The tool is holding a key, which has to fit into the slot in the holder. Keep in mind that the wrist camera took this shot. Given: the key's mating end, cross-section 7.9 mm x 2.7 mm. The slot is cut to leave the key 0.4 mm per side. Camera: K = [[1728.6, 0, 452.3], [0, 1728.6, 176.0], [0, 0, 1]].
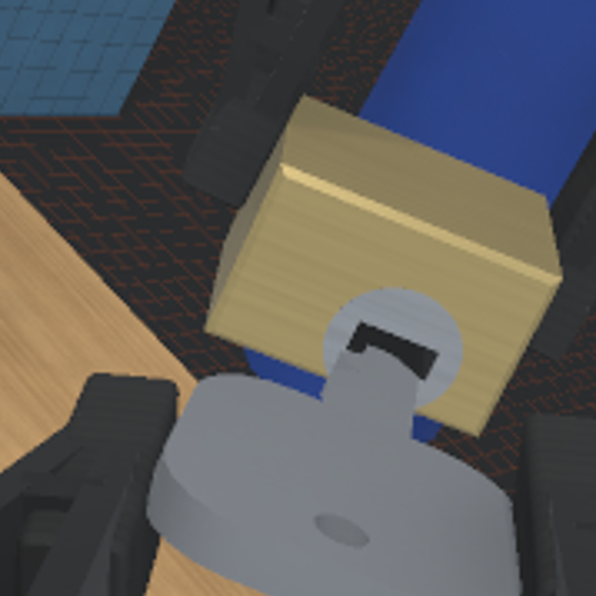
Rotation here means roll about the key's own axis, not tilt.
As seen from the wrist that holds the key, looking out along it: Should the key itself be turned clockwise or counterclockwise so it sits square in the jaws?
Counterclockwise
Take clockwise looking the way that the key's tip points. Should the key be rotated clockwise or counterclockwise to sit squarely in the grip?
Counterclockwise
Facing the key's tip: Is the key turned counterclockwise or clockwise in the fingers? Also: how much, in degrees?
17 degrees counterclockwise
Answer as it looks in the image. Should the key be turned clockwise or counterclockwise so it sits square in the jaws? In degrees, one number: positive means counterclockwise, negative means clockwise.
+17
